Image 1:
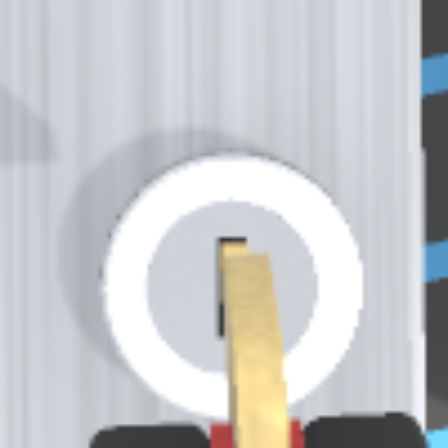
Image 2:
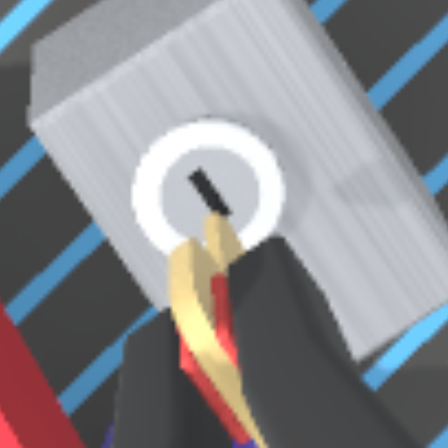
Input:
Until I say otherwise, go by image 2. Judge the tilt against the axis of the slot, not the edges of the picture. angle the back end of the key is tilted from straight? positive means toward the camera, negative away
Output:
+4°

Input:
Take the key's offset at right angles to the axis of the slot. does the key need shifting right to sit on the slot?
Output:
no

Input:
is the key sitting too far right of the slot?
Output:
yes

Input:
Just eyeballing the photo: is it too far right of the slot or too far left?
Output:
It's too far right.

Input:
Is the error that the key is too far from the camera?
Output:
Yes

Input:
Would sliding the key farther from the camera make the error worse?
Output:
Yes
